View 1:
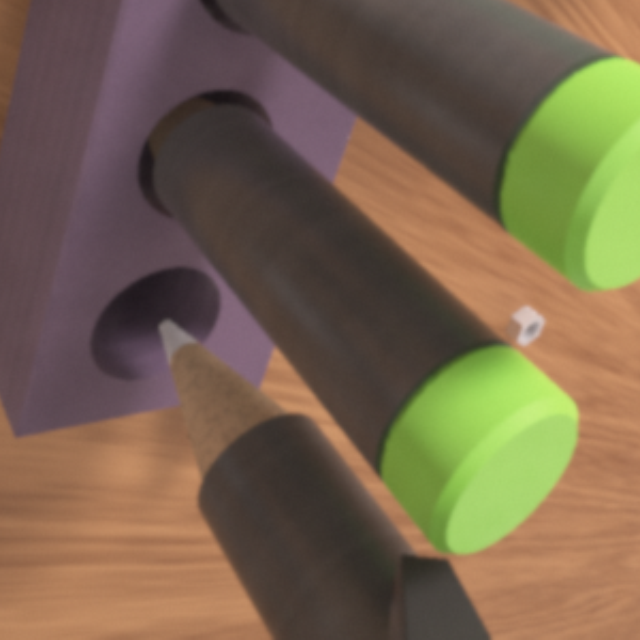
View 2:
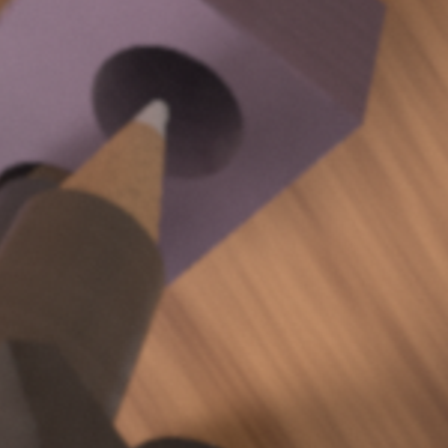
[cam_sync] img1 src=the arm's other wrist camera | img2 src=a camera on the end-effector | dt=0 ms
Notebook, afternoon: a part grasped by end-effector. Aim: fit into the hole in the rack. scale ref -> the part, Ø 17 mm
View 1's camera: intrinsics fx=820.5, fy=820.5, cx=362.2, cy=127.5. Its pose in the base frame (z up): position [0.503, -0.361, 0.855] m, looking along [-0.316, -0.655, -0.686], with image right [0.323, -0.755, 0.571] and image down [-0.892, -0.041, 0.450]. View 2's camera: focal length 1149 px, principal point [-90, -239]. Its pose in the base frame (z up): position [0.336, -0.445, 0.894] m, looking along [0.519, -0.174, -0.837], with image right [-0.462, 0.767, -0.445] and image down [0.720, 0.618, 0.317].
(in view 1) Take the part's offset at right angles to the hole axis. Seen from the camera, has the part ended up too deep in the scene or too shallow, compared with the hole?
Too deep
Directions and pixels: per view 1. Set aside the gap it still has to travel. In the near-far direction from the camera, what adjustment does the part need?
Move it nearer the camera.
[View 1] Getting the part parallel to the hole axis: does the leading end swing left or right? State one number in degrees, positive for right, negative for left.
0
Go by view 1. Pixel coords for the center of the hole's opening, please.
[158, 324]
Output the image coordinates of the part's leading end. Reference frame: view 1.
[165, 325]
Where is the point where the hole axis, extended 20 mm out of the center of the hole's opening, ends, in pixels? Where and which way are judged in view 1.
[221, 421]
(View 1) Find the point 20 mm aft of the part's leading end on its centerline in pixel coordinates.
[229, 421]
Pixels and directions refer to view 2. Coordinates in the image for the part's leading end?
[158, 106]
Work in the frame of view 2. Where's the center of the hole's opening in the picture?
[165, 112]
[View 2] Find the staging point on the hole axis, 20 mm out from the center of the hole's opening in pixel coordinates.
[119, 213]
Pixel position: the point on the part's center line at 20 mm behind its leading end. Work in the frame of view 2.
[112, 206]
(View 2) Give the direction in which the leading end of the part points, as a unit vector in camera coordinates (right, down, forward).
[0.45, -0.32, 0.84]
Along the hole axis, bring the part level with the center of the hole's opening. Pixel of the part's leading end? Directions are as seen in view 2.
[159, 106]
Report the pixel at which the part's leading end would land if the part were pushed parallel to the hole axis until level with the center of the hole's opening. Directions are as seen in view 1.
[165, 325]
